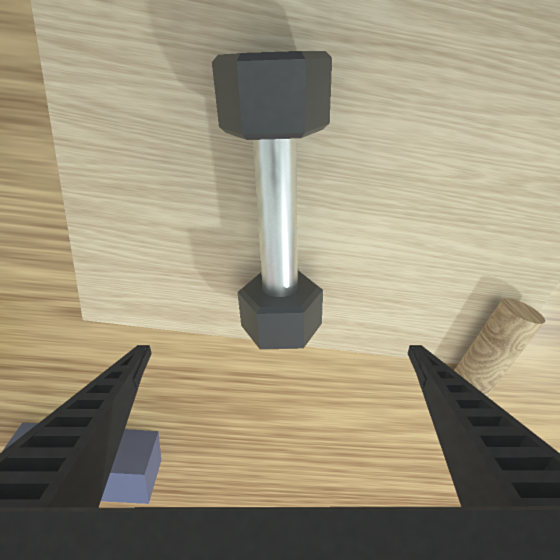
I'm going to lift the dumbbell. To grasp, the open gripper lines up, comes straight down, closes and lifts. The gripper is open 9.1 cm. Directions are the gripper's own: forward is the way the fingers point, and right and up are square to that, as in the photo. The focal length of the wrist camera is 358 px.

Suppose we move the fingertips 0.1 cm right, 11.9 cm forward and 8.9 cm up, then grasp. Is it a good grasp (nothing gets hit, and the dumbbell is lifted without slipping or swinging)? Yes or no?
No
